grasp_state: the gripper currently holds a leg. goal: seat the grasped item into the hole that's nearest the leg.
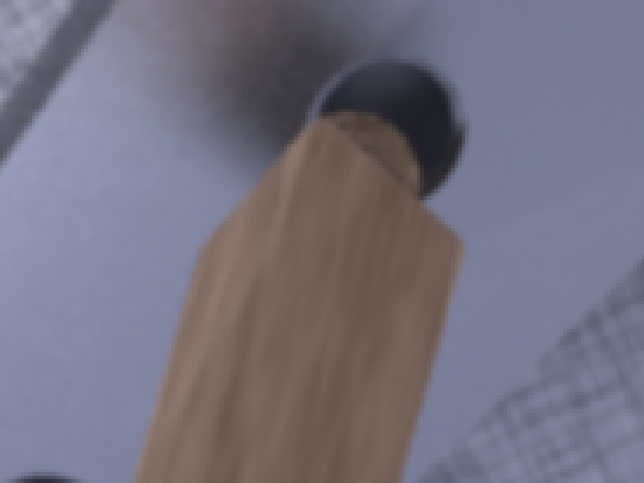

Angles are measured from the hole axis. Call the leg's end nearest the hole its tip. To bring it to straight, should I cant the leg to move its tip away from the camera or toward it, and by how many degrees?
Tip toward the camera, 4°

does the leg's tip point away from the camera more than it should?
yes

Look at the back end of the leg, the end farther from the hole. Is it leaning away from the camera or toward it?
Toward it

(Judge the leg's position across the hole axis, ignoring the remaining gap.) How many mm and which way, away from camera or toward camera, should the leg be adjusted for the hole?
2 mm toward the camera.

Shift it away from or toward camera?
Toward

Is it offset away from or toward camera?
Away

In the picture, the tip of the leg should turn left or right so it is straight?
left

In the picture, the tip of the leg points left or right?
right

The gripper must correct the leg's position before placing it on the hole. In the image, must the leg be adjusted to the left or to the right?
To the right

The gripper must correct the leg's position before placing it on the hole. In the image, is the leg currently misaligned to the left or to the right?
To the left

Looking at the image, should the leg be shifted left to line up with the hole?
No
